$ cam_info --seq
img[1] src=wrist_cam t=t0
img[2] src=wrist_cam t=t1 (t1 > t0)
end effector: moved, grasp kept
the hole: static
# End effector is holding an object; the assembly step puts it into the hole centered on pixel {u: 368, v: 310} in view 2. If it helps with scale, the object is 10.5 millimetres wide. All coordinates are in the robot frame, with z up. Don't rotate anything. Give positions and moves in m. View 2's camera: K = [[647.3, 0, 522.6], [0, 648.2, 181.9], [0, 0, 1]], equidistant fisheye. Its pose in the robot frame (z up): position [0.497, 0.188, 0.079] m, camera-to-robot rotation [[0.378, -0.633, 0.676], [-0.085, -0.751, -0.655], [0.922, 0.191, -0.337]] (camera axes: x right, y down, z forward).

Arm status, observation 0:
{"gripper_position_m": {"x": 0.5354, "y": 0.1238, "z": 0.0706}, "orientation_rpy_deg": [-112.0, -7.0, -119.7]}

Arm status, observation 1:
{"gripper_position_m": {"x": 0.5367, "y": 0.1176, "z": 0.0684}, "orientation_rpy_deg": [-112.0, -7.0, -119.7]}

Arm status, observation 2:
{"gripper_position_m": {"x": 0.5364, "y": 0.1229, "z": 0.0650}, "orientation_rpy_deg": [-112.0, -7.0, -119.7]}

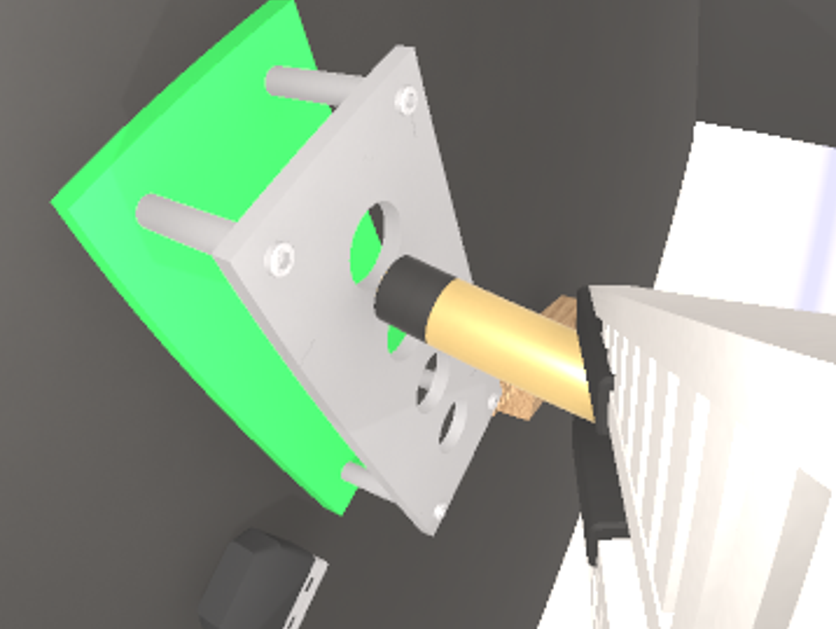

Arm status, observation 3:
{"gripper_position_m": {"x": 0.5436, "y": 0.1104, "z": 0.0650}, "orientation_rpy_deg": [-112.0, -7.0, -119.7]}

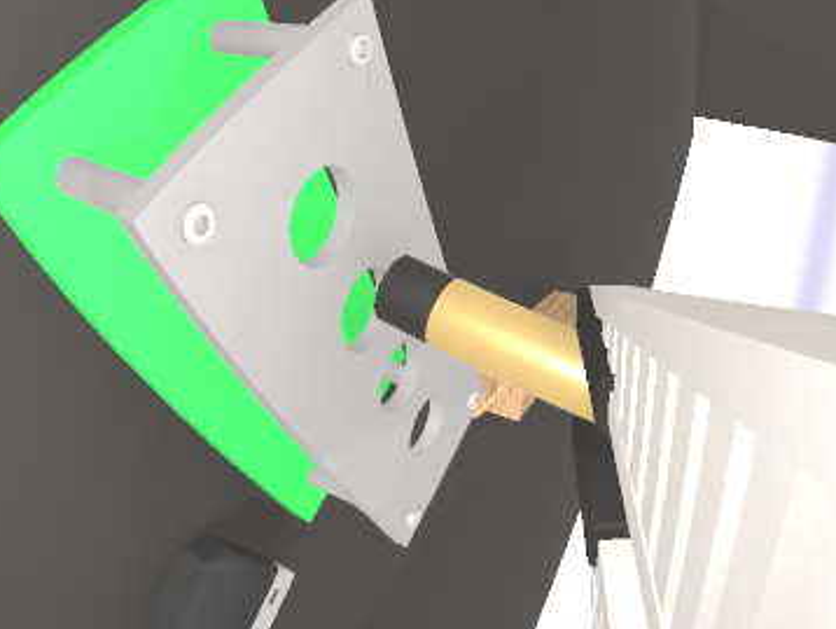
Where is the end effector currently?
{"x": 0.5436, "y": 0.1104, "z": 0.0650}

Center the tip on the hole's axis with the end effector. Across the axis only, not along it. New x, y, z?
{"x": 0.5397, "y": 0.1081, "z": 0.0650}
